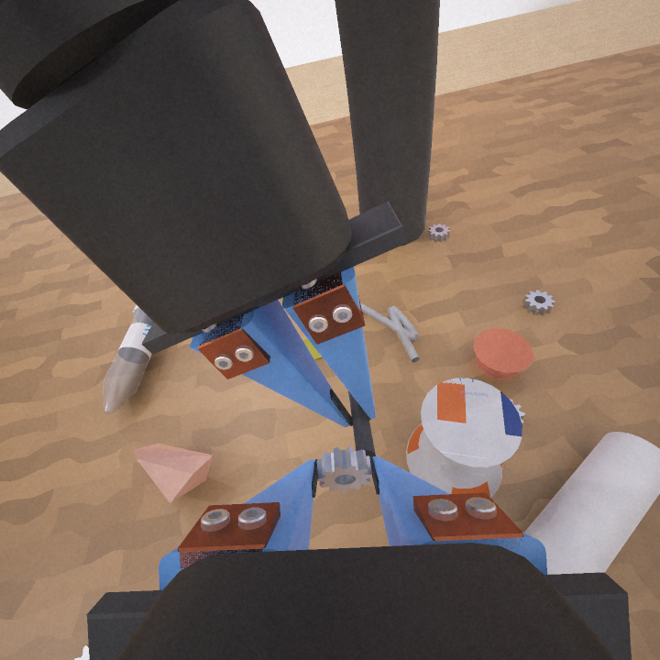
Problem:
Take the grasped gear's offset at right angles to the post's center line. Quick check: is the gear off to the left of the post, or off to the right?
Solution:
It's off to the left.
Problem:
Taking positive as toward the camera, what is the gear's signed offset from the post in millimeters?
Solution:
+5 mm
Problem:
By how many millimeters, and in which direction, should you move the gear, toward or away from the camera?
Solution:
5 mm away from the camera
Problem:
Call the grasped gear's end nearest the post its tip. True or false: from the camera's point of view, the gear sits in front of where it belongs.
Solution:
True
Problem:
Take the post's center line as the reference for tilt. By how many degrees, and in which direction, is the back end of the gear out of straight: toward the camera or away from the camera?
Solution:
2°, away from the camera
